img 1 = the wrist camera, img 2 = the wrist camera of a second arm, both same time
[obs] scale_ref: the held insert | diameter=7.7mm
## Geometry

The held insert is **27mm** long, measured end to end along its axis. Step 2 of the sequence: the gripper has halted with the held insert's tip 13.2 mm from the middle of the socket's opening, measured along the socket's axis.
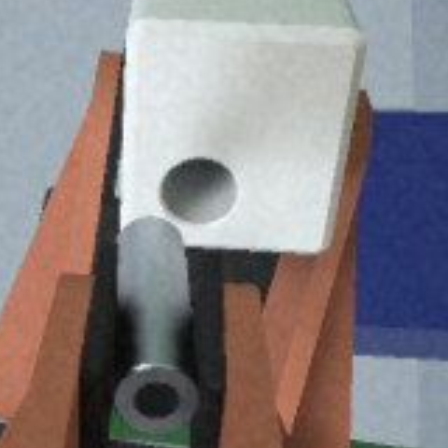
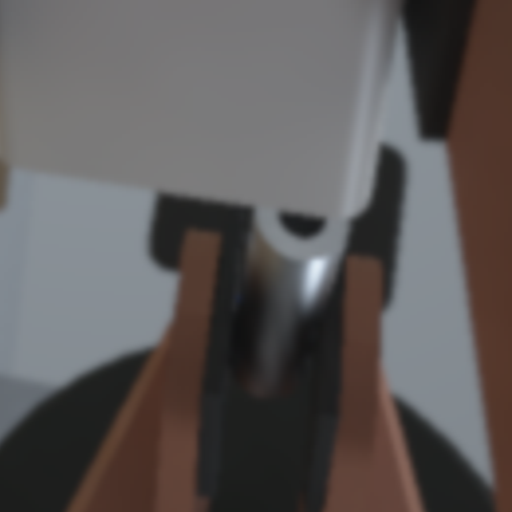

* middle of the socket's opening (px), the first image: (199, 193)
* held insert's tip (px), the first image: (150, 245)
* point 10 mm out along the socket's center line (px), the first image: (200, 237)
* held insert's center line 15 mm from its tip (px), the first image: (153, 320)
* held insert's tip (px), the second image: (302, 215)
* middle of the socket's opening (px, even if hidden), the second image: (240, 110)
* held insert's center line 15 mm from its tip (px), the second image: (281, 298)
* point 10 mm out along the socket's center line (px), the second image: (234, 187)
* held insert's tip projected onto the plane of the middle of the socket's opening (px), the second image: (314, 115)
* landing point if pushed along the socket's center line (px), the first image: (154, 187)

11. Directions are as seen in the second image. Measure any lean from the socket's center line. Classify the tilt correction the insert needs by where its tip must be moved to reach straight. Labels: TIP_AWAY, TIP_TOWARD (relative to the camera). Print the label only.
TIP_AWAY

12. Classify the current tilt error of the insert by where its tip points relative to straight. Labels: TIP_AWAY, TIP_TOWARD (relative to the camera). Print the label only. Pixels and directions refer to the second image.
TIP_TOWARD

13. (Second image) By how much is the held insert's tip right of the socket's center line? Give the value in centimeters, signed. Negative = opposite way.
0.57

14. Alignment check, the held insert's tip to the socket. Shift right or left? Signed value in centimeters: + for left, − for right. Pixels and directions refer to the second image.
0.57

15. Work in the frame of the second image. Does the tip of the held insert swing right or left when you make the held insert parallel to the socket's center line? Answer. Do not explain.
left

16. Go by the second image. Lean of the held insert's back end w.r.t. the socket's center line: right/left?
left

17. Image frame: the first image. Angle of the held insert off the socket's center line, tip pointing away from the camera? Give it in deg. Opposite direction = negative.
4

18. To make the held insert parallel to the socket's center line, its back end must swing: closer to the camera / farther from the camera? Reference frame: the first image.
farther

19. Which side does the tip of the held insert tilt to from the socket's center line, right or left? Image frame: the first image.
left

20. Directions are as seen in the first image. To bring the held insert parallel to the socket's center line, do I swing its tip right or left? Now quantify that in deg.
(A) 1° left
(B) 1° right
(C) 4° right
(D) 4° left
C
